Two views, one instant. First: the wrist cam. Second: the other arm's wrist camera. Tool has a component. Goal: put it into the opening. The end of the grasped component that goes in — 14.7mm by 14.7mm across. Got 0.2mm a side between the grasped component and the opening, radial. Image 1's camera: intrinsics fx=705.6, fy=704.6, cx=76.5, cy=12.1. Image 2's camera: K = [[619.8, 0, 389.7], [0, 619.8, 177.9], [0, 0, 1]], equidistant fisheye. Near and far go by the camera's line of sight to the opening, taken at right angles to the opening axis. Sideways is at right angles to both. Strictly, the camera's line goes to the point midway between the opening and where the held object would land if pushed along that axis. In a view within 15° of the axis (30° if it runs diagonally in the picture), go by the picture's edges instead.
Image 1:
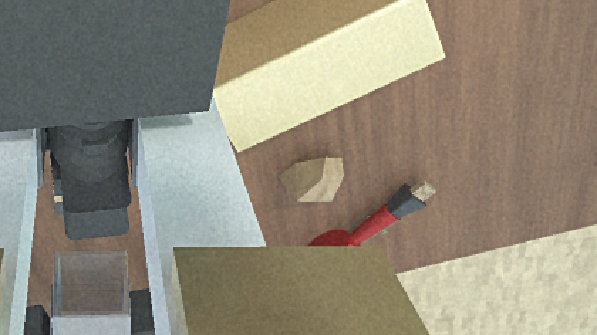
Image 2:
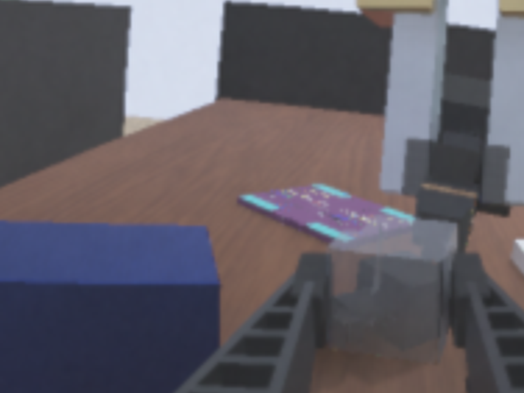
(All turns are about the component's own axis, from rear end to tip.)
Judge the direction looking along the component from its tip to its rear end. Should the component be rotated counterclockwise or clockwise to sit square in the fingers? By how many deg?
6° counterclockwise
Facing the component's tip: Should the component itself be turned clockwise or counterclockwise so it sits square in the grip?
counterclockwise
